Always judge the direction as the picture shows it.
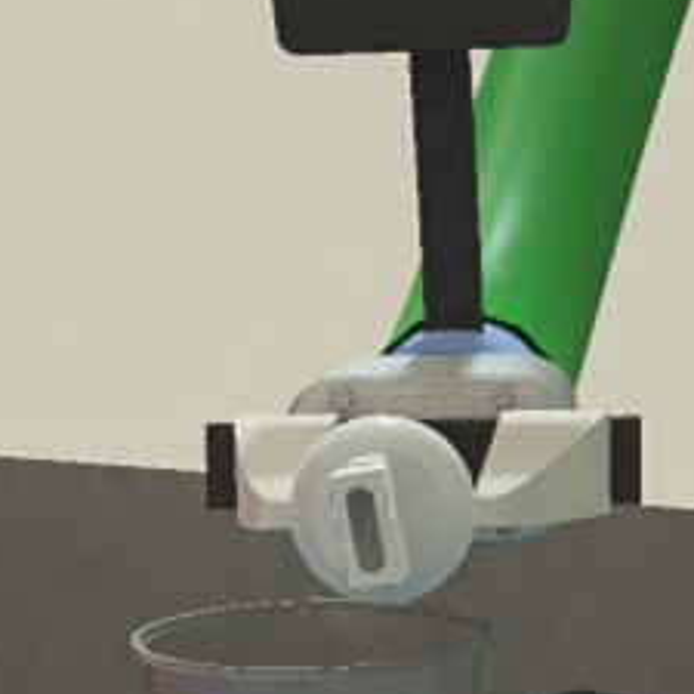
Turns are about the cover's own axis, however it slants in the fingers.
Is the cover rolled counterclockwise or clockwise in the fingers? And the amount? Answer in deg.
Counterclockwise, 9°
